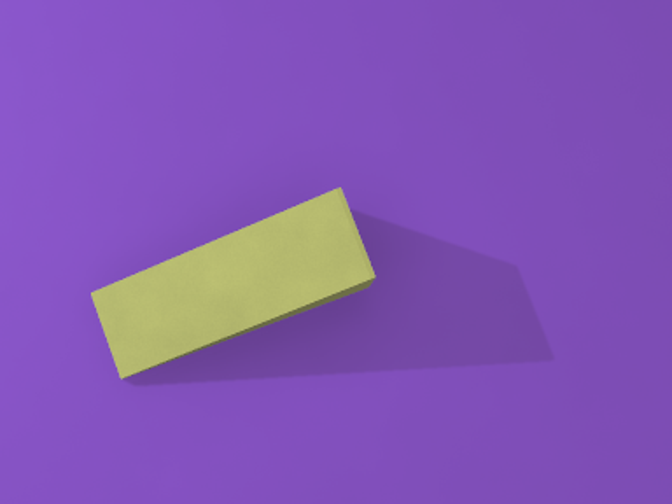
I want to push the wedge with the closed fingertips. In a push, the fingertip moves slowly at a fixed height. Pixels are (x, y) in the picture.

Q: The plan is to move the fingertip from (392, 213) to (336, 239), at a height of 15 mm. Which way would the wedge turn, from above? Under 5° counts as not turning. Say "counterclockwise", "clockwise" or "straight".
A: straight
